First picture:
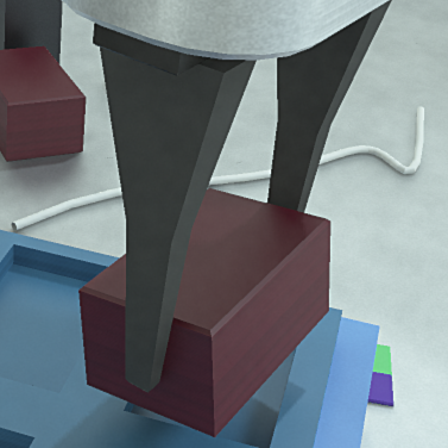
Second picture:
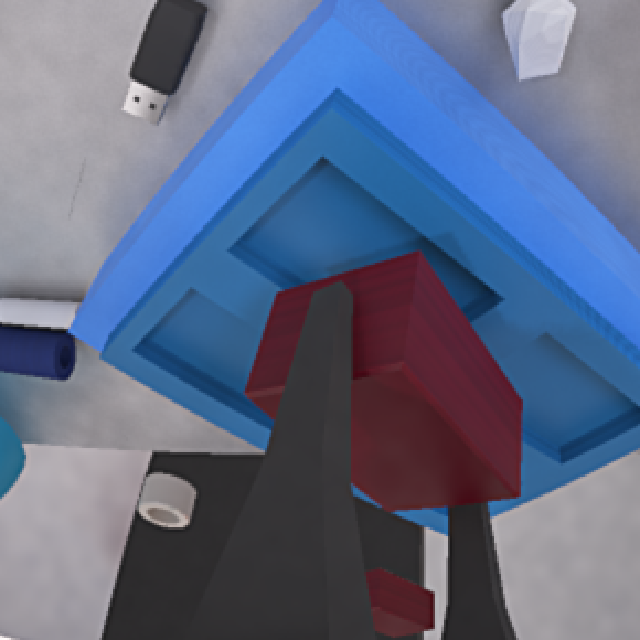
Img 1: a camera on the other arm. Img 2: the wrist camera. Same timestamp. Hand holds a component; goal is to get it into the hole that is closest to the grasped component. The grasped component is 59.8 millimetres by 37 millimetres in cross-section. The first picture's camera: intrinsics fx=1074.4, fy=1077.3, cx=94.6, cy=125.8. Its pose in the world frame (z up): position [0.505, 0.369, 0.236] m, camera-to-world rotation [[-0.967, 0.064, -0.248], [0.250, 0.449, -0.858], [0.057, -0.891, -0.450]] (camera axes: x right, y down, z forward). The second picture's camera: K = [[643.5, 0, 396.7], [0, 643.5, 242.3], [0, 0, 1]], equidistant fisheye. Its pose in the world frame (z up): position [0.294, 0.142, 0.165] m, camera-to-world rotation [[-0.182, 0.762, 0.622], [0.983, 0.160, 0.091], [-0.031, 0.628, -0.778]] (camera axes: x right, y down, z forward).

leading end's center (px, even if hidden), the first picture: [212, 349]
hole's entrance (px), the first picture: [221, 358]
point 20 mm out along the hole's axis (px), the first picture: [229, 299]
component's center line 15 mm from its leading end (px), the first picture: [211, 300]
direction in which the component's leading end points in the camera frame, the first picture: [0.07, 0.91, 0.41]
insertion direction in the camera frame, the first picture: [-0.06, 0.89, 0.45]
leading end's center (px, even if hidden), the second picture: [408, 348]
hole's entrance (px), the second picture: [367, 276]
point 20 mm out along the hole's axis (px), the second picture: [362, 335]
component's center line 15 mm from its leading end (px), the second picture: [401, 400]
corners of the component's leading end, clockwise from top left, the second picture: [283, 290], [418, 251], [518, 396], [401, 417]
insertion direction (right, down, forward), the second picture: [0.03, -0.63, 0.78]
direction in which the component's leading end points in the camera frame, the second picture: [0.13, -0.69, 0.71]
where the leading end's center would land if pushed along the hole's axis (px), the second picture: [409, 307]
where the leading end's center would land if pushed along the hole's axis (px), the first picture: [207, 392]
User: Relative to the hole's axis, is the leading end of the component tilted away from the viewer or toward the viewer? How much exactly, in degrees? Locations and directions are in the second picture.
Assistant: 5.7° toward
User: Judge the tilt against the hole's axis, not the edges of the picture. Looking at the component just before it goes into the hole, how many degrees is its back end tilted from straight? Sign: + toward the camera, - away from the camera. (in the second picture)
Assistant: -5.7°
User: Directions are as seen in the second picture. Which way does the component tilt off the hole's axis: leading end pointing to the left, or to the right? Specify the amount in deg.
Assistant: 5.3° right
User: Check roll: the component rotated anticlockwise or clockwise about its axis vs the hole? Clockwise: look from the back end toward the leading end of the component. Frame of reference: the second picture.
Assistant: clockwise
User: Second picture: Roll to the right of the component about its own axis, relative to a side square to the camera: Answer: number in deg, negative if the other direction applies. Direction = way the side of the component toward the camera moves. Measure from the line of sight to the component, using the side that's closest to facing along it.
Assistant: -32.9
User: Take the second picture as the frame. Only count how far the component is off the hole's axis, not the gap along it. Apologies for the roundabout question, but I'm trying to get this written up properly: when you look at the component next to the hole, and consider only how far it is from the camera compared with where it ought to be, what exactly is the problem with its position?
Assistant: It's too far from the camera
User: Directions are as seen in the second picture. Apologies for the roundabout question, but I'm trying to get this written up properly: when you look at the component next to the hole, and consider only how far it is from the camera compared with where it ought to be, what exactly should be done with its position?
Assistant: Move it closer to the camera
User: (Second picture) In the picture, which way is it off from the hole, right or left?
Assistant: right
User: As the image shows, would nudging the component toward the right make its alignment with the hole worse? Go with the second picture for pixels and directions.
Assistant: Yes
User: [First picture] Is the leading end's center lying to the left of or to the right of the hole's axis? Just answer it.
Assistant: left
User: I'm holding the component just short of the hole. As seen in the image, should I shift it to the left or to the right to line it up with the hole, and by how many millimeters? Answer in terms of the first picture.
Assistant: To the right, 3 mm
